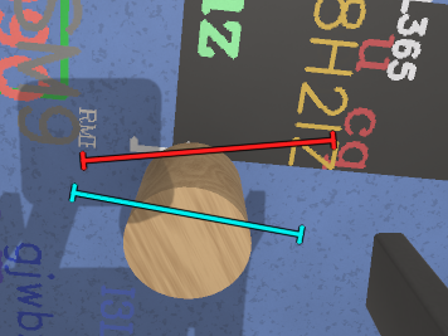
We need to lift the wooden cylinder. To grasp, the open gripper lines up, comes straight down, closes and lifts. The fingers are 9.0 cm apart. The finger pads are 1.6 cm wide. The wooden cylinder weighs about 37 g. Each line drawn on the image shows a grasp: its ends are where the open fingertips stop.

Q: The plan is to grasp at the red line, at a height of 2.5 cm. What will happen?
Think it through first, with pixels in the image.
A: Open fingertips: (83, 160) and (333, 140)
Way in: clear.
The fingers overlap it by 1.7 cm from their tips.
They only catch its edge, so the first finger pushes it aside.
Answer: A finger catches its edge, and pushes it aside.
